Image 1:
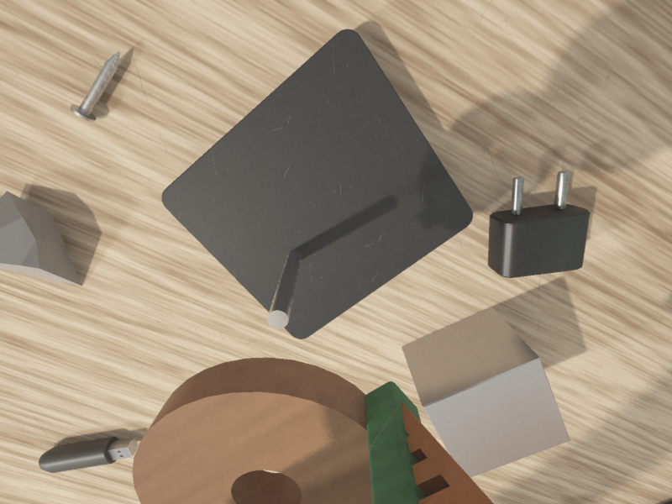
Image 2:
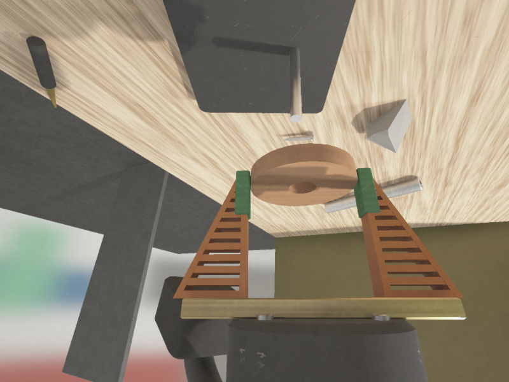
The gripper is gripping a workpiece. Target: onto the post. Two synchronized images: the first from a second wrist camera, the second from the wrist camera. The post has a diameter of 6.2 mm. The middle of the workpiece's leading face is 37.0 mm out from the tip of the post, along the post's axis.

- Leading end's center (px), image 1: (275, 451)
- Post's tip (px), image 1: (277, 319)
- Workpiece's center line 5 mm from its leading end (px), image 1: (269, 477)
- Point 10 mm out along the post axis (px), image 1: (272, 340)
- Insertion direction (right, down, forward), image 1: [-0.03, -0.34, 0.94]
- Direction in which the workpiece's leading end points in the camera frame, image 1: [0.02, -0.36, 0.93]
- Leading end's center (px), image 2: (300, 172)
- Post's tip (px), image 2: (296, 118)
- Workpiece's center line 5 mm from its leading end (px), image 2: (301, 182)
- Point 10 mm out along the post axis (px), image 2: (296, 133)
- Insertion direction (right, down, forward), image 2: [0.05, -0.91, 0.41]
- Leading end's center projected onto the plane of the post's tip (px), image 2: (298, 108)
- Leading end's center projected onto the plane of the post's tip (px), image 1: (293, 338)

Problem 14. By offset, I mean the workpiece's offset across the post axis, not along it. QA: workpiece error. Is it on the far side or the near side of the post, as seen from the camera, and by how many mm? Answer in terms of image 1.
Far side, 5 mm

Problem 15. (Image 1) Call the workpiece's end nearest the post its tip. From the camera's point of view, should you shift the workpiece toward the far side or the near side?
The near side

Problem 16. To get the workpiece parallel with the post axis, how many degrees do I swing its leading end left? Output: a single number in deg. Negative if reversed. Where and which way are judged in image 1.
2

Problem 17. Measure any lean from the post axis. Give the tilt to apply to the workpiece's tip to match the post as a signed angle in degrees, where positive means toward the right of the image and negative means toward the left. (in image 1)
-2°

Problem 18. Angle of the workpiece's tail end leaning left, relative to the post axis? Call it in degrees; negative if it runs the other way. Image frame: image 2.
-3

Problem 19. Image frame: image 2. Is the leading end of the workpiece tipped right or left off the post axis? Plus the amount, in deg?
3° left
